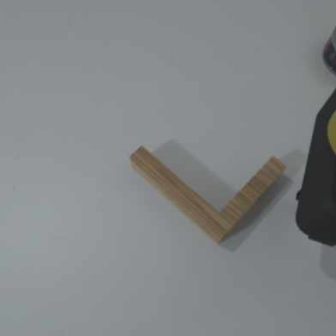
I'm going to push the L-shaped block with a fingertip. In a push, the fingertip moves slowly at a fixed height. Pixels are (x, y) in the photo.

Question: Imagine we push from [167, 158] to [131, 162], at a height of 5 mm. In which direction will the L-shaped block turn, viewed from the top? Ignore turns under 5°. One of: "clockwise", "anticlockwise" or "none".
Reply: anticlockwise
